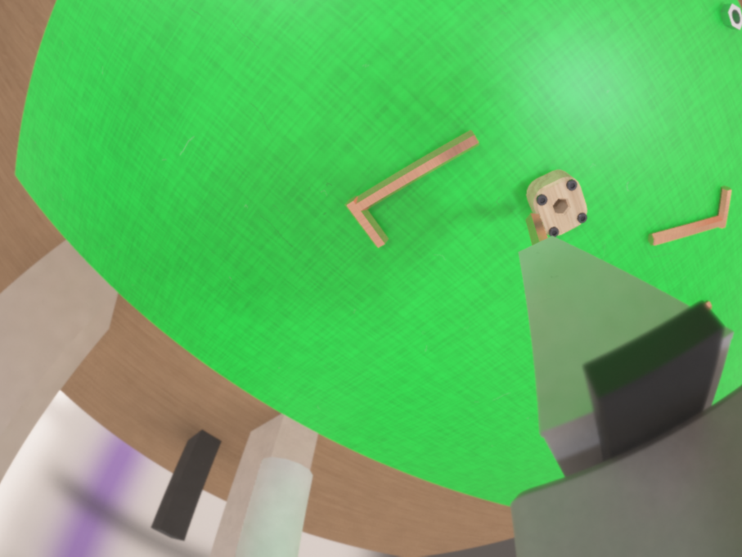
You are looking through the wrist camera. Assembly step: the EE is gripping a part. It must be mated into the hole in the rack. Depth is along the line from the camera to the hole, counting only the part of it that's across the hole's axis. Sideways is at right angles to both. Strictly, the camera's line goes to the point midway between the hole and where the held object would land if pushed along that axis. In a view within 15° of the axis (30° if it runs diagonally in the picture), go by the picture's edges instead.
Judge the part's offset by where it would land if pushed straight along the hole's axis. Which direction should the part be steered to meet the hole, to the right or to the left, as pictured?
It should be steered to the right.
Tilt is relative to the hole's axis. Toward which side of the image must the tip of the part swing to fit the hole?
Left
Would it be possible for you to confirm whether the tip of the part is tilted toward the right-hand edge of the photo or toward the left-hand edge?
It is tilted toward the right-hand edge.
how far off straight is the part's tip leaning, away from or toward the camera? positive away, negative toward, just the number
+10°
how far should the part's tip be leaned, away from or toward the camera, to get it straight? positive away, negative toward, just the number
-10°
